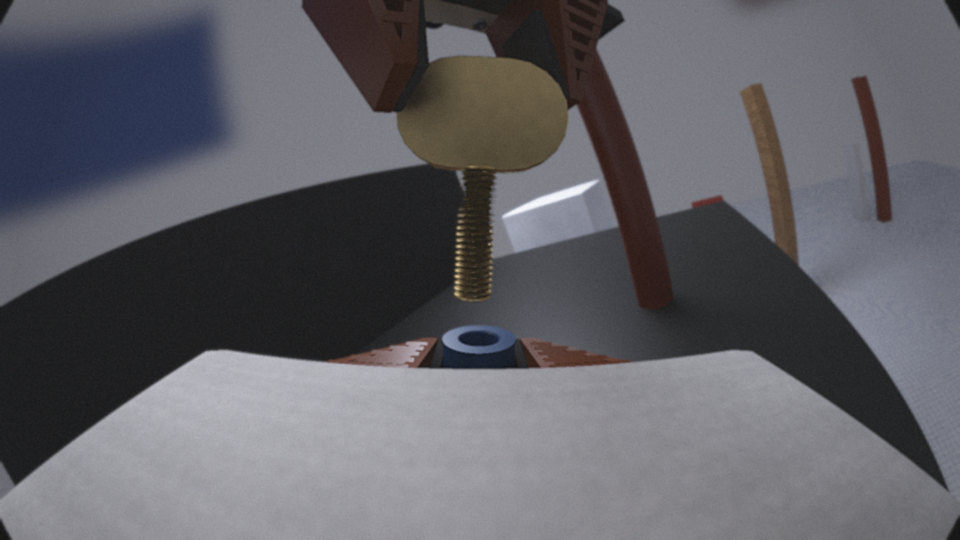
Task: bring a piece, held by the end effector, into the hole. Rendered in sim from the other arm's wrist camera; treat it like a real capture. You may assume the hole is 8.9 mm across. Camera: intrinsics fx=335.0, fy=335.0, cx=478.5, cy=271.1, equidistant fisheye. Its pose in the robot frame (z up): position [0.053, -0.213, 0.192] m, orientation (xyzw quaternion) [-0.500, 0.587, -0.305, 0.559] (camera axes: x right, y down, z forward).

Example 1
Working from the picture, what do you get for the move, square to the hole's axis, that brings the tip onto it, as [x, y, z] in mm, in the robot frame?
[0.6, -1.2, -0.5]
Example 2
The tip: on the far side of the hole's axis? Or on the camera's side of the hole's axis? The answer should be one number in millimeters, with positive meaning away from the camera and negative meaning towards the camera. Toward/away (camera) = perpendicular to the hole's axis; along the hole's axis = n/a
0
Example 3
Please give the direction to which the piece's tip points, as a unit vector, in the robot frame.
[-0.05, 0.40, -0.92]
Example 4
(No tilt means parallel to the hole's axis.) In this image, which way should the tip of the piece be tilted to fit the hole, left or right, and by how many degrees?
Right, 3 degrees
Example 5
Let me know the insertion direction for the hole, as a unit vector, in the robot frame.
[-0.06, 0.35, -0.94]
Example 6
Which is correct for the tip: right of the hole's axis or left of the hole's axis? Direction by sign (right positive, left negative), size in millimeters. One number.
-1
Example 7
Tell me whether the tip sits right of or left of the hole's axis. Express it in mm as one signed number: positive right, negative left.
-1
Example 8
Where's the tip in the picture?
(472,296)
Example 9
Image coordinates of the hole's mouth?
(479,338)
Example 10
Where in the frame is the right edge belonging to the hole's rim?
(498,337)
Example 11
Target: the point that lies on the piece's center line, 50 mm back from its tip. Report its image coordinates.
(484,68)
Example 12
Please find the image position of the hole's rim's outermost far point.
(478,330)
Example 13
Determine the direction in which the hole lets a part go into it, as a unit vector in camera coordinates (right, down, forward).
[0.00, 0.98, 0.19]
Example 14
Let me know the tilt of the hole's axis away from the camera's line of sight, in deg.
67°
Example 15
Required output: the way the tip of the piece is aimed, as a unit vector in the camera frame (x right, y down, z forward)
[-0.05, 0.98, 0.20]
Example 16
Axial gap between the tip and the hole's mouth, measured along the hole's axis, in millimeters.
10 mm
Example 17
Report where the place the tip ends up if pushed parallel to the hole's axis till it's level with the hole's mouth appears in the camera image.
(473,338)
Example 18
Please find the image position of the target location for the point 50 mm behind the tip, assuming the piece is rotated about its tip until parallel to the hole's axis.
(472,68)
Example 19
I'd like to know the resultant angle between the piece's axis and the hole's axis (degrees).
3°
